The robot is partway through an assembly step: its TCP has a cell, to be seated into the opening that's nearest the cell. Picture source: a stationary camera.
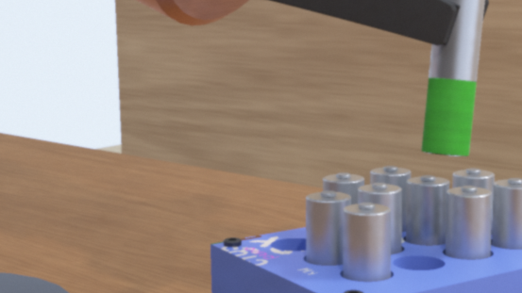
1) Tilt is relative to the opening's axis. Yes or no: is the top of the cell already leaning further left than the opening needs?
no
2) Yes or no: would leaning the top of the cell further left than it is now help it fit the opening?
yes
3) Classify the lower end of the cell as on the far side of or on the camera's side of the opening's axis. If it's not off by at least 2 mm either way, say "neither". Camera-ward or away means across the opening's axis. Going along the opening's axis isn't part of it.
camera's side
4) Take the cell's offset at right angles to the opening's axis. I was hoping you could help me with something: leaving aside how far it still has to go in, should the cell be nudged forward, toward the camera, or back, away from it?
back
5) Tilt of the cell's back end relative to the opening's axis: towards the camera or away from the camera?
away
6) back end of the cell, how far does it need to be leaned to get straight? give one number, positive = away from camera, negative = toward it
-8°
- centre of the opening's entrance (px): (418, 262)
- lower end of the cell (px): (444, 154)
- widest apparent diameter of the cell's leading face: 48 px
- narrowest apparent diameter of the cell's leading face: 2 px
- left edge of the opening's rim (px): (392, 262)
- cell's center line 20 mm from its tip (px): (451, 88)
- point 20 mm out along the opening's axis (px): (419, 200)
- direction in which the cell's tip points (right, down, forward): [-0.09, 0.99, 0.06]
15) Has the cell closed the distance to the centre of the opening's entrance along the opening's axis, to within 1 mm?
no
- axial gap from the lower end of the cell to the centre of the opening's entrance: 35.4 mm
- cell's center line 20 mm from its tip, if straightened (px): (445, 88)
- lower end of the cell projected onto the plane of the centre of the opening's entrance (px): (443, 267)
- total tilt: 9°
